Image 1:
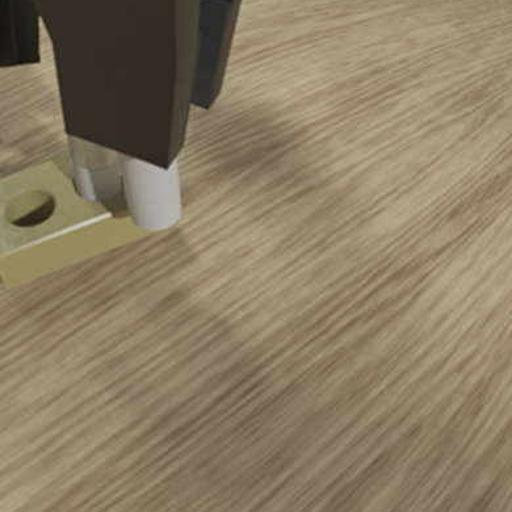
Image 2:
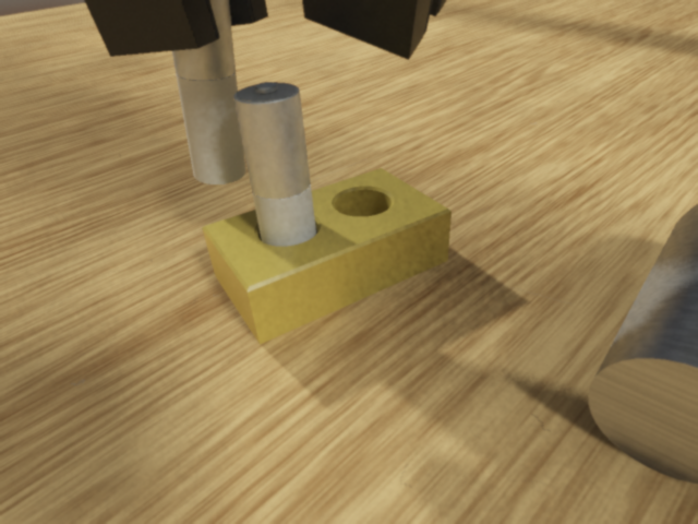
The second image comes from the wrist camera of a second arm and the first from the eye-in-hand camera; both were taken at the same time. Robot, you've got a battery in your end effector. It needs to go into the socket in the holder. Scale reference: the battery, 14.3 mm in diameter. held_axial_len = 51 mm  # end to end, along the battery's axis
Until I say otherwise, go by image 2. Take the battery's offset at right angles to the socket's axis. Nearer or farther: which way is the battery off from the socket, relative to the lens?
Farther
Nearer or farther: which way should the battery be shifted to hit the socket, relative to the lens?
Nearer
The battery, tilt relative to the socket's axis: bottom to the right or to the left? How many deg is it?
Left, 5°
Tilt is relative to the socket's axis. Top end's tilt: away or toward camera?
toward
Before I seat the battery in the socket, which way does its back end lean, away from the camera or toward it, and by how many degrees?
Toward the camera, by 2 degrees.
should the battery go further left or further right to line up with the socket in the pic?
further right
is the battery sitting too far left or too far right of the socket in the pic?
too far left
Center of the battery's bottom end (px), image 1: [155, 212]
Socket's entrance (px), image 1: [29, 206]
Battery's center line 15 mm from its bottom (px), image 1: [149, 172]
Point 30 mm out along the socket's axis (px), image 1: [7, 133]
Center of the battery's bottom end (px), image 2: [220, 173]
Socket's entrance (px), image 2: [362, 200]
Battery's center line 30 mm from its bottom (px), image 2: [204, 60]
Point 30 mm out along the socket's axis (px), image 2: [357, 89]
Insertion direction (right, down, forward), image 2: [0.06, 0.80, 0.60]
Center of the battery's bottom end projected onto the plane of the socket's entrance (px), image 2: [225, 197]
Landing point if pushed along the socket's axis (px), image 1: [155, 229]
